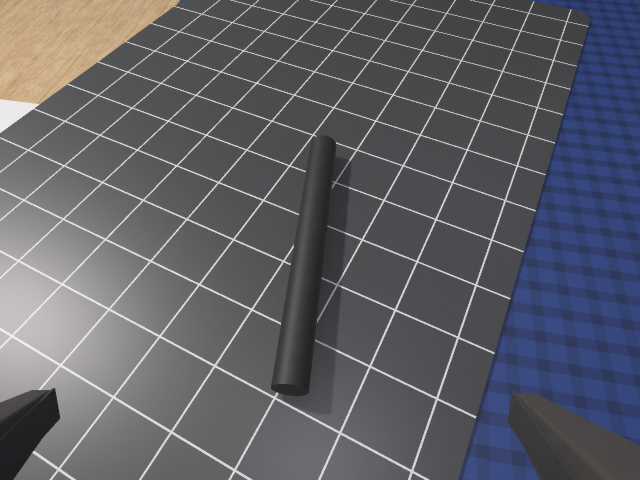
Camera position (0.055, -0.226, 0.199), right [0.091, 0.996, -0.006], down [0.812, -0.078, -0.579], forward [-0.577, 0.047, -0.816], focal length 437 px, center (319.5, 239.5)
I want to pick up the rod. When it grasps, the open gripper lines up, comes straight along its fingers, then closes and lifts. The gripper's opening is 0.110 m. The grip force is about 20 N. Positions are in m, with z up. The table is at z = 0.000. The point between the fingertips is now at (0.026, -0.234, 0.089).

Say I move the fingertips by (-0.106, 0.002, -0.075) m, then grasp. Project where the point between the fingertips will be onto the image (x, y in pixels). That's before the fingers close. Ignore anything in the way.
(289, 235)

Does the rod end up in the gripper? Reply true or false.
true

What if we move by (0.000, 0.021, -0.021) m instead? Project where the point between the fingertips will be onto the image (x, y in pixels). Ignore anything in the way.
(362, 417)

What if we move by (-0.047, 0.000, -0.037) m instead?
(284, 301)

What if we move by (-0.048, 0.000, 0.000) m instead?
(276, 243)
